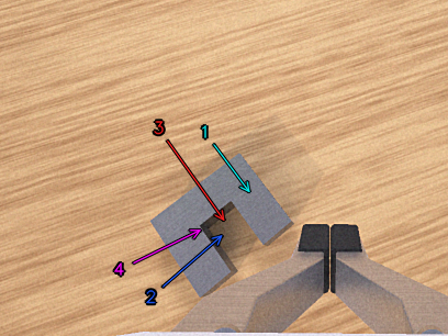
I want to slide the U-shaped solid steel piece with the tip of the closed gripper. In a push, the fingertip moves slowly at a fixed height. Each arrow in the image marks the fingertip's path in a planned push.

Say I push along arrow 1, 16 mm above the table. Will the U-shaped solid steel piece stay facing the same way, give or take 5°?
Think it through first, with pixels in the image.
The push goes from [214, 144] to [249, 191].
In the image, it goes mostly down.
The center of mass is at [222, 218].
The push's line passes right of the center of mass.
Pushing down, right of the center of mass, turns it clockwise.
Answer: No
